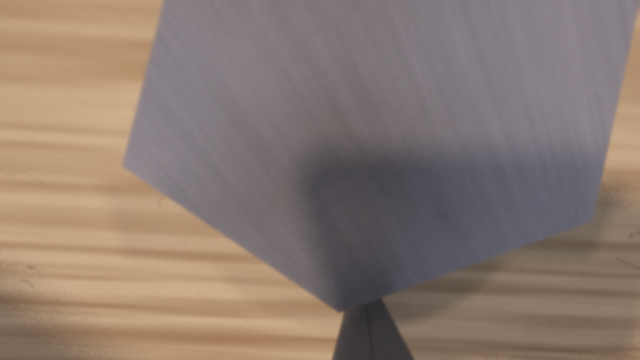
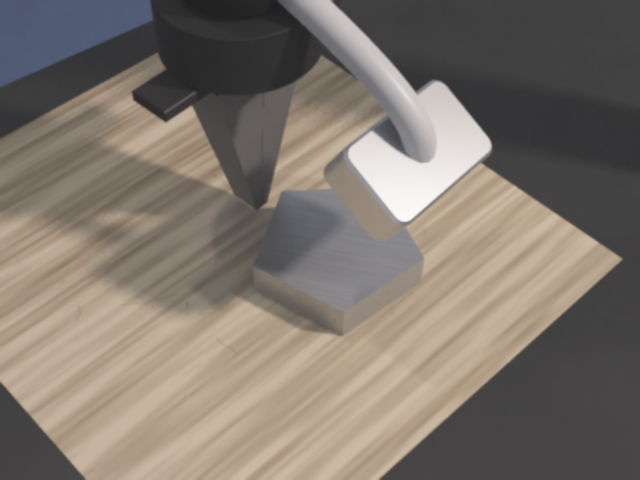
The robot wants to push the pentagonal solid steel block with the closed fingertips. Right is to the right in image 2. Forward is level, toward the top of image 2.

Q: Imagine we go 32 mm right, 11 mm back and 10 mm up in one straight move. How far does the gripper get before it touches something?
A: About 9 mm
